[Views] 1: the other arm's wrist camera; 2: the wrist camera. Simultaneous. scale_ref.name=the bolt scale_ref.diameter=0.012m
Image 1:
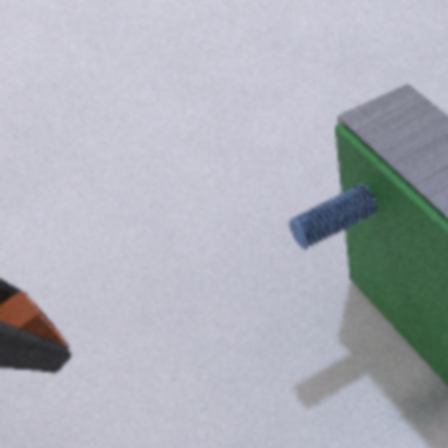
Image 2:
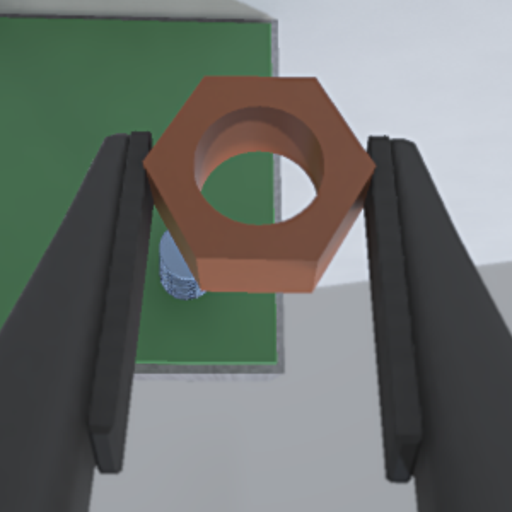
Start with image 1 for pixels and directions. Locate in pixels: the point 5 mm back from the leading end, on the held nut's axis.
(32, 329)
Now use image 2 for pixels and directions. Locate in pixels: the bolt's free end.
(190, 249)
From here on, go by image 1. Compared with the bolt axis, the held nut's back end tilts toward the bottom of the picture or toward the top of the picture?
Down
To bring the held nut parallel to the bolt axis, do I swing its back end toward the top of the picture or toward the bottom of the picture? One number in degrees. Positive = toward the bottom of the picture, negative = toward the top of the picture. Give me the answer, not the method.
-10
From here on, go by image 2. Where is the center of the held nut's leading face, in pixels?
(258, 204)
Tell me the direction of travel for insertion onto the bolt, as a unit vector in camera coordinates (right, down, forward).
[-0.06, 0.28, 0.96]
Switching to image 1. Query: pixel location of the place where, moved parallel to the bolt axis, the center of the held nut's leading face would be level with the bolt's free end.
(285, 203)
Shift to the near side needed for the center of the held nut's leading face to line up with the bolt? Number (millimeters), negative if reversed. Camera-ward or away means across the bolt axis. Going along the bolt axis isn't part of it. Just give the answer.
-4.3
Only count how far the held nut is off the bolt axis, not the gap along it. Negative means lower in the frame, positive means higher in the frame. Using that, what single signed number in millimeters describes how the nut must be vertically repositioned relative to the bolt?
-10.9 mm
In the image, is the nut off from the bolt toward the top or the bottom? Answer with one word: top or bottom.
top
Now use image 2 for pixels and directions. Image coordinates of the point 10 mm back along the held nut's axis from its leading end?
(258, 164)
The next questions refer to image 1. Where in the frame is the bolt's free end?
(297, 234)
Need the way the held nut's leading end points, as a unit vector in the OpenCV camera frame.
[0.75, -0.61, 0.23]
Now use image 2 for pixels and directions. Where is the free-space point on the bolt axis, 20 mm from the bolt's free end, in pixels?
(193, 227)
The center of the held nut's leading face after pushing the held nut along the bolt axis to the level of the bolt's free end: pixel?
(215, 305)
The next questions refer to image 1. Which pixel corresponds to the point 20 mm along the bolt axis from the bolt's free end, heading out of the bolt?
(245, 260)
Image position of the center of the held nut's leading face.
(46, 318)
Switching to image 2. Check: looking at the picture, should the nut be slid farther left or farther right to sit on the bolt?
Farther left
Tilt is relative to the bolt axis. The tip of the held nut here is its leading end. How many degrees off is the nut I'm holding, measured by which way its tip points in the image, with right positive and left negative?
5°
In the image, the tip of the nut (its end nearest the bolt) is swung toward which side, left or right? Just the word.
right
